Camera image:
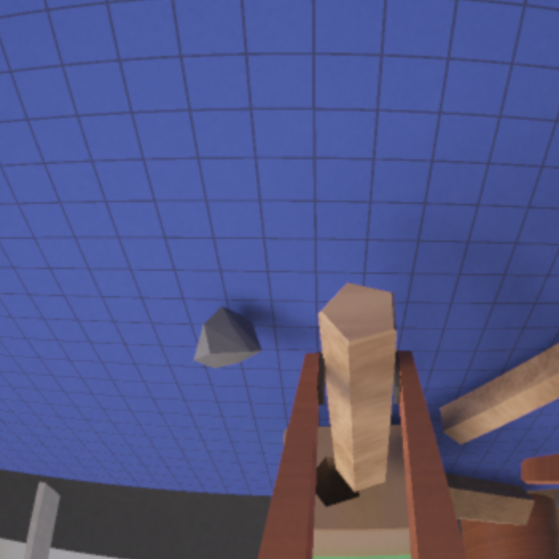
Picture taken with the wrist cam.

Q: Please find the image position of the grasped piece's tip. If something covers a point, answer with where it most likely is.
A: (362, 468)
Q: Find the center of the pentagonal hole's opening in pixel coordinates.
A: (335, 480)
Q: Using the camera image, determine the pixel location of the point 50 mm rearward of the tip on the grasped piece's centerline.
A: (362, 405)
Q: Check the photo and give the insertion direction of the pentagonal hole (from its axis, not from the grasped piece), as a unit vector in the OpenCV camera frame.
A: [0.04, 0.64, 0.77]
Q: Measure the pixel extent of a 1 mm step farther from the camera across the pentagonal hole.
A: 2.4
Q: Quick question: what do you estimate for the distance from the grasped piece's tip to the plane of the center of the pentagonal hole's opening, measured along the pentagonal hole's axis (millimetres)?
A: 13.6 mm
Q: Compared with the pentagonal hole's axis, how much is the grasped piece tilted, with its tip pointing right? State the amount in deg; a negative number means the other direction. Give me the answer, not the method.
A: 0
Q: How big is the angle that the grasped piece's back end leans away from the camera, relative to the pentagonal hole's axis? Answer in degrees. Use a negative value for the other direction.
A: 2
